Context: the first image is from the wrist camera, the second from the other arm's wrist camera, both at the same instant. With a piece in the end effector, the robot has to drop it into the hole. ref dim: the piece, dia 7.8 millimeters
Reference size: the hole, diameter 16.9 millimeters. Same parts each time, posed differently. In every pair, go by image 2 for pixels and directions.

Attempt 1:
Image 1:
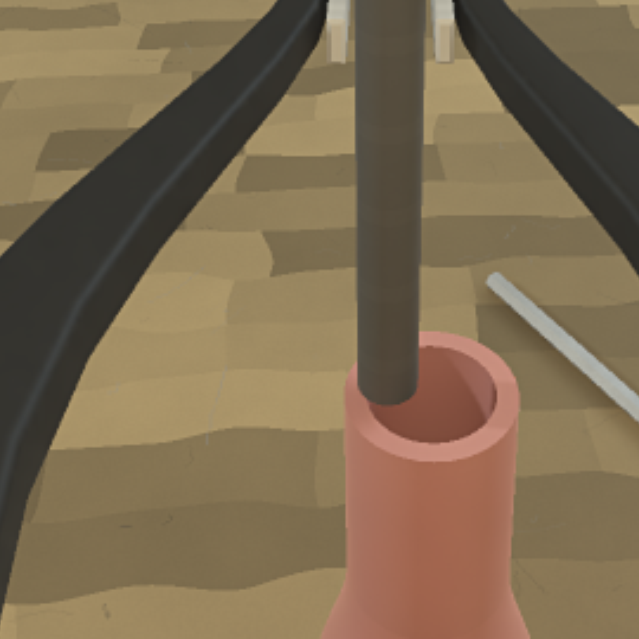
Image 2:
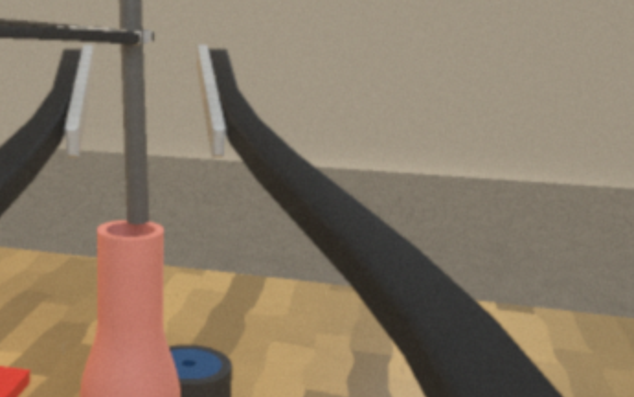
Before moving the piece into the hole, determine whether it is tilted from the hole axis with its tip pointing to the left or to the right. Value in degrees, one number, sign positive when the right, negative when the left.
2.2

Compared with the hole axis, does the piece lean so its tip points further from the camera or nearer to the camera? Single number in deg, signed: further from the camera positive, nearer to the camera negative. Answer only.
-0.8
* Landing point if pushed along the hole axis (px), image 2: x=138, y=225

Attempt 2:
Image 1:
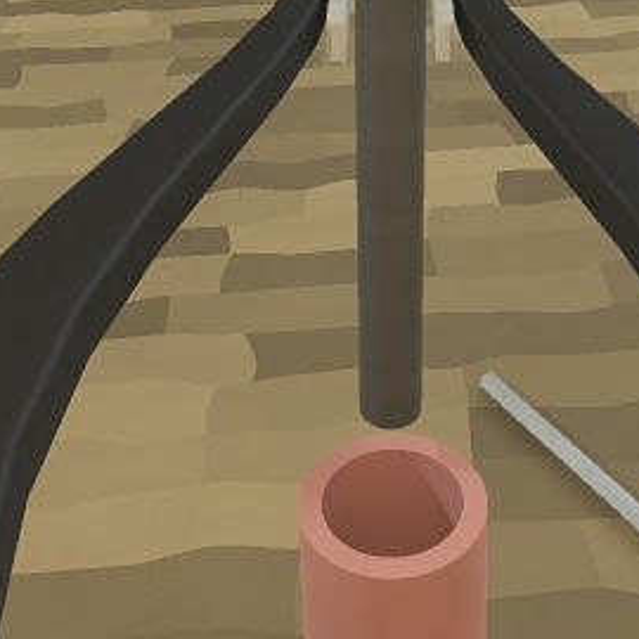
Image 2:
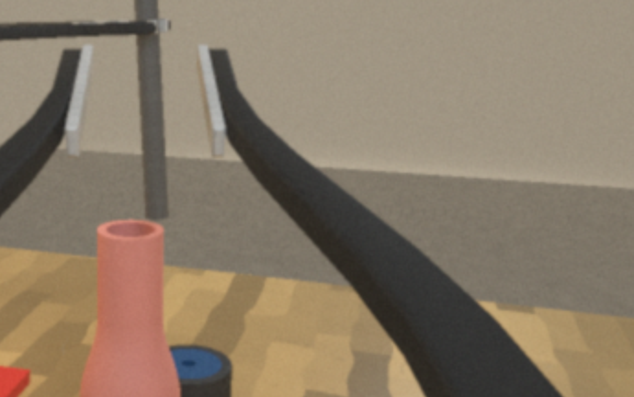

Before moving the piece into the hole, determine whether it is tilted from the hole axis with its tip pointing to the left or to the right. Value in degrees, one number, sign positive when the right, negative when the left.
3.2

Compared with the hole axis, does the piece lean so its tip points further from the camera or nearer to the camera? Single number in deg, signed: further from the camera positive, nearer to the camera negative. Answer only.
-0.1
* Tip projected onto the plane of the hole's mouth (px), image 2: x=157, y=232

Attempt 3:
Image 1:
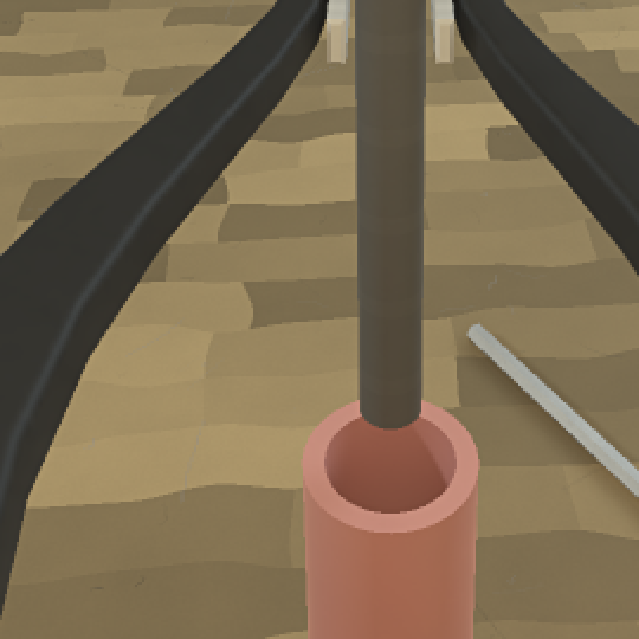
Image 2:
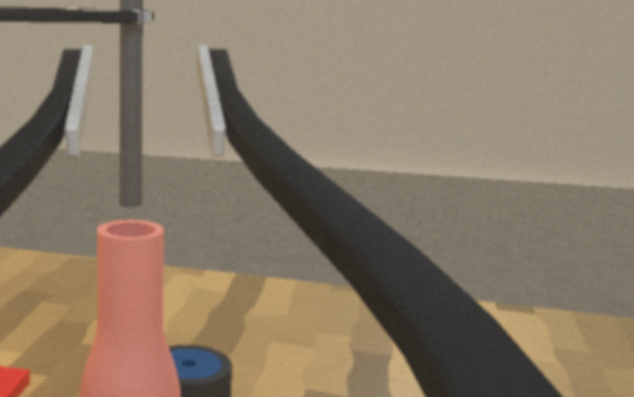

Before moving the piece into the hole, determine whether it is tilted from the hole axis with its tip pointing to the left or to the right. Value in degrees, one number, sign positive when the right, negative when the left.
0.0

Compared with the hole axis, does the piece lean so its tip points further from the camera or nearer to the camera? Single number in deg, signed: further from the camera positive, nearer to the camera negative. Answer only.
0.0
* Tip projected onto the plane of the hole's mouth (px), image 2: x=130, y=229

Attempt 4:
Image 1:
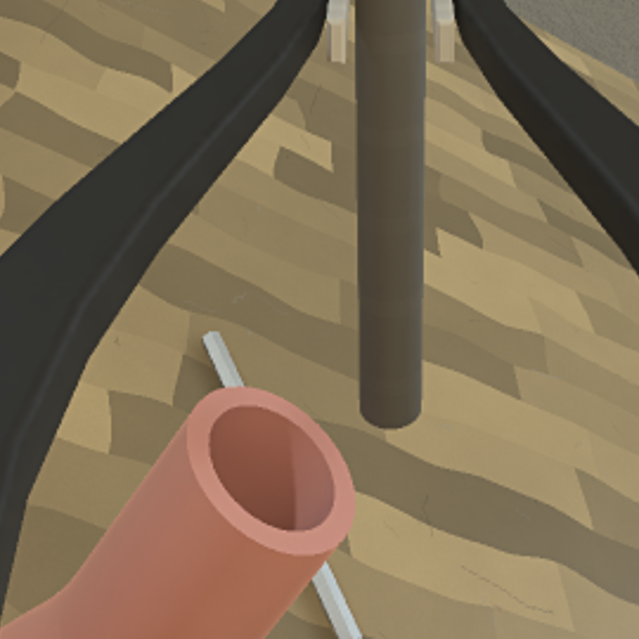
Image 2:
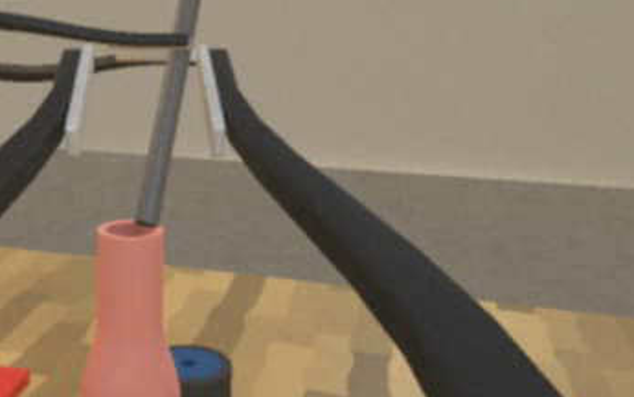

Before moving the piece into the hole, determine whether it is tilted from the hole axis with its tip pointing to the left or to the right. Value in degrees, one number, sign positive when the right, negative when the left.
-11.0

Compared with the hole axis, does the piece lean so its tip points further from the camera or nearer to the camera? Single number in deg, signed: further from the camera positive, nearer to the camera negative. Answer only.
-30.6
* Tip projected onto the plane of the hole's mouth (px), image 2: x=146, y=243
